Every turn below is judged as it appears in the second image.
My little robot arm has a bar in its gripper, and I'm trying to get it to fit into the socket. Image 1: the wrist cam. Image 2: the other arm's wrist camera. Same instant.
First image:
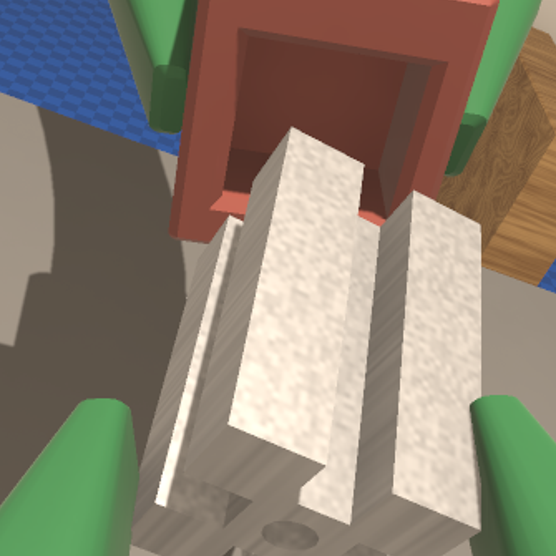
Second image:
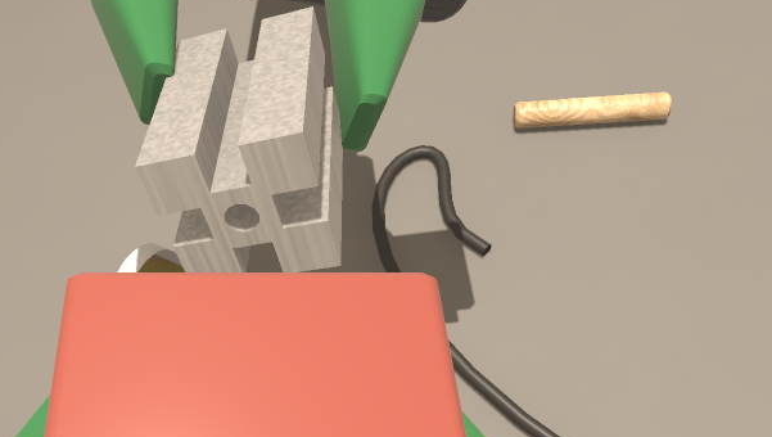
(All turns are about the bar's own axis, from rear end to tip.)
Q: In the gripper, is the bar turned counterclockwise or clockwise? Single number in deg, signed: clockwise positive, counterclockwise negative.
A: -28
